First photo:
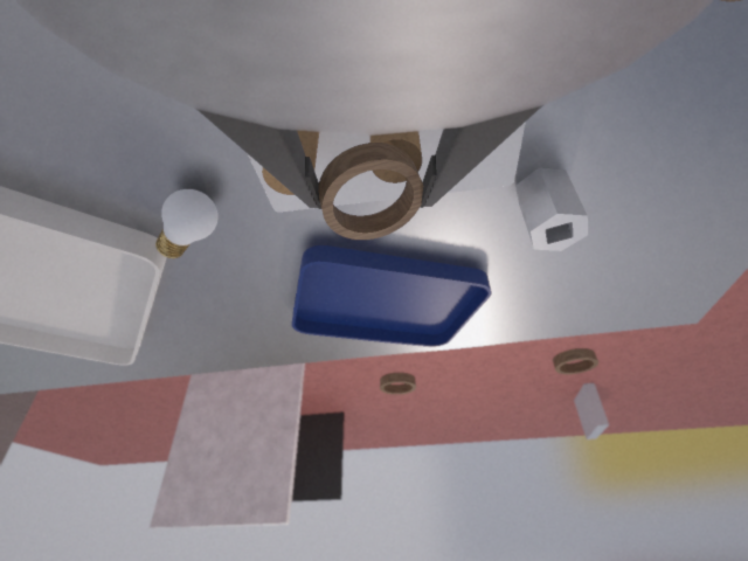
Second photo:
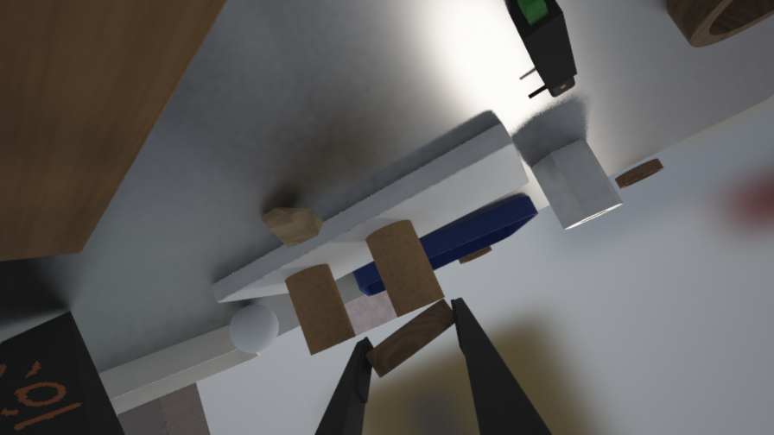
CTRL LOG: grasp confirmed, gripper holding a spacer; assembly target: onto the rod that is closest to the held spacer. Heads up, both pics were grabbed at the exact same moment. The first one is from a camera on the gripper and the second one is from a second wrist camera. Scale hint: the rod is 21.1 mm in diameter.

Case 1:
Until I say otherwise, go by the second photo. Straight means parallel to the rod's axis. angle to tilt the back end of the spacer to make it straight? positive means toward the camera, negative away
-3°

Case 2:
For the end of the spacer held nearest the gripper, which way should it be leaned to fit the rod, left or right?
left

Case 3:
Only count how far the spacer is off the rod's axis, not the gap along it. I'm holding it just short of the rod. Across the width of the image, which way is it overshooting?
To the left.

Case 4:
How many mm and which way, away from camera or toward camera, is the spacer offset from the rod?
10 mm away from the camera.
